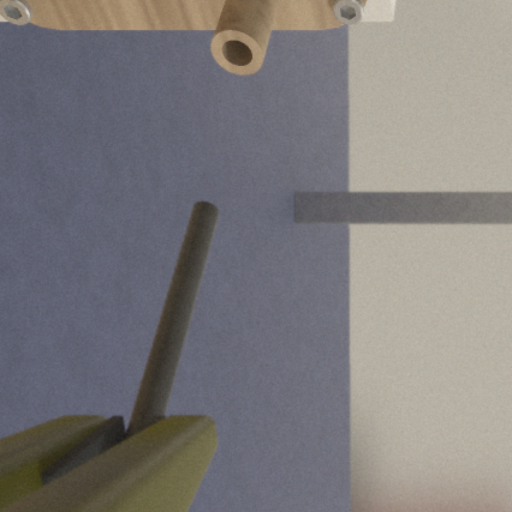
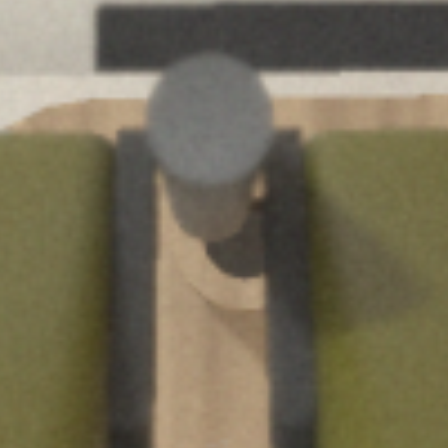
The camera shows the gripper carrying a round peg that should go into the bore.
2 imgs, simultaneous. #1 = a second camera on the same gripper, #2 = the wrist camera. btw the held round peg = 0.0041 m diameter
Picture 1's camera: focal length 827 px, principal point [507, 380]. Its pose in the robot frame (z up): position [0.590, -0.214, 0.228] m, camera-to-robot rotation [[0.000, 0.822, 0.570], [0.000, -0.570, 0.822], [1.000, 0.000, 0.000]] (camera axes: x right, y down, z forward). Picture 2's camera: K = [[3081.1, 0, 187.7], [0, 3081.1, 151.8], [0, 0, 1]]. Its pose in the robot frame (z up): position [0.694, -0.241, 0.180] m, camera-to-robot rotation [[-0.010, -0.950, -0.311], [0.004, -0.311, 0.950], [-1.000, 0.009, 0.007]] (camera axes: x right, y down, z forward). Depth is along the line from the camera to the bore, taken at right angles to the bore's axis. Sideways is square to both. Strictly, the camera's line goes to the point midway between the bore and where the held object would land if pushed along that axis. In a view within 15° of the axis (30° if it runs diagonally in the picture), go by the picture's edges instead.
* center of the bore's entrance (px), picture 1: [237, 53]
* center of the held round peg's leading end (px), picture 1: [206, 210]
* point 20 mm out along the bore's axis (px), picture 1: [216, 124]
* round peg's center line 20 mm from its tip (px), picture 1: [178, 309]
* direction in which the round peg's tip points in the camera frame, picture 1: [0.00, -0.83, 0.56]
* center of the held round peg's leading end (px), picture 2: [210, 202]
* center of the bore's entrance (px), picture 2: [245, 236]
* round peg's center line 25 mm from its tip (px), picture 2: [210, 178]
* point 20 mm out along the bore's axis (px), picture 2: [249, 225]
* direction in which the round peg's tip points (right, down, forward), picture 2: [0.01, 0.06, 1.00]
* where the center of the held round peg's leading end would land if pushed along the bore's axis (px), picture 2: [210, 229]
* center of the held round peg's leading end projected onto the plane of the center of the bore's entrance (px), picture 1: [250, 55]
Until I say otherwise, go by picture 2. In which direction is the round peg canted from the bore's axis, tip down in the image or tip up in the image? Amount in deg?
0°
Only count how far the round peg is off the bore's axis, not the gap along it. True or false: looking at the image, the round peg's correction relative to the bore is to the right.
True
